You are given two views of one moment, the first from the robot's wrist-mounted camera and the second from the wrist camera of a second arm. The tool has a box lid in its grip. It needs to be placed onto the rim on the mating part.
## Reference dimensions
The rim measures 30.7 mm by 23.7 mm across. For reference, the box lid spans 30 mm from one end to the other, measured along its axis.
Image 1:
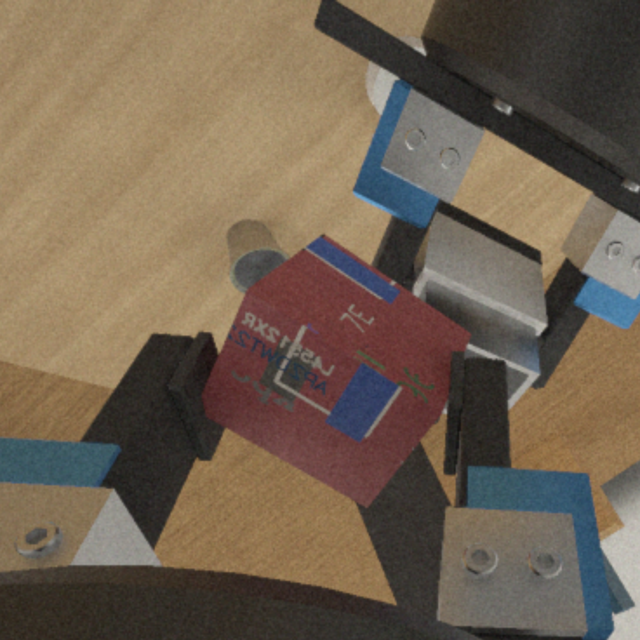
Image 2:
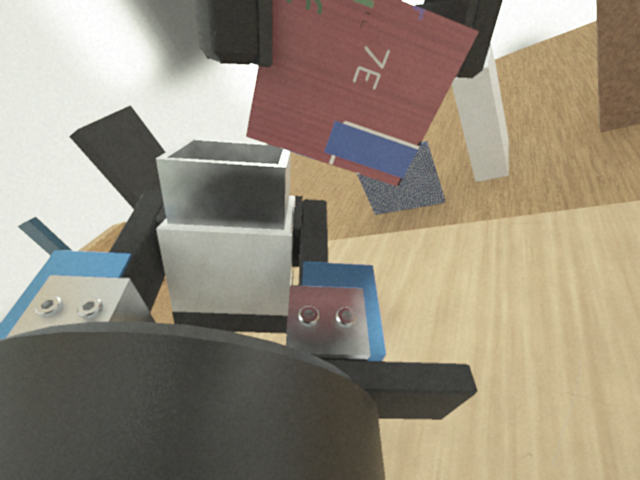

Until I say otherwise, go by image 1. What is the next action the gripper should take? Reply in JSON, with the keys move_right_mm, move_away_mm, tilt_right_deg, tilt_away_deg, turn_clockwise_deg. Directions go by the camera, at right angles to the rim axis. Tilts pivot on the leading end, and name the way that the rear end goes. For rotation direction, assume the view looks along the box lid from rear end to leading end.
{"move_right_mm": 21.3, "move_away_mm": 15.8, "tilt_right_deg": 10, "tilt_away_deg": 12, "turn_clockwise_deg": -4}
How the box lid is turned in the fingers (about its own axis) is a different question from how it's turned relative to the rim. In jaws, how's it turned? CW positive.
+28°
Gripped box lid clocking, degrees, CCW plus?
-28°
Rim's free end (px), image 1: (459, 382)
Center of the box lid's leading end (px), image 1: (369, 334)
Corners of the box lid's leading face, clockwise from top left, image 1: (324, 232), (471, 333), (407, 418), (273, 335)
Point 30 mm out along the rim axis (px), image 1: (453, 484)
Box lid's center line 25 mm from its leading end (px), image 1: (325, 396)
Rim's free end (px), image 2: (232, 151)
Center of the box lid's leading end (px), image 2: (327, 141)
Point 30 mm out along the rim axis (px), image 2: (224, 18)
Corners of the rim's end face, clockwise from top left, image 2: (156, 158), (189, 138), (290, 145), (285, 167)
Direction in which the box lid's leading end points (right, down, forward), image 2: [-0.30, 0.76, 0.58]
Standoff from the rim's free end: 6.0 mm
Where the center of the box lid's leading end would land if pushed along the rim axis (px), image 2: (325, 165)
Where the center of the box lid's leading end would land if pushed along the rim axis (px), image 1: (374, 316)
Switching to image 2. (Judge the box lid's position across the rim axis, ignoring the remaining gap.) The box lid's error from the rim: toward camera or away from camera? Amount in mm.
Toward camera, 10.7 mm.
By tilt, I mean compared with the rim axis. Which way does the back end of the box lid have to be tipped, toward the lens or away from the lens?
Away from the lens
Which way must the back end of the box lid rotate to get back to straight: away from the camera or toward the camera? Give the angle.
Away from the camera, 10°
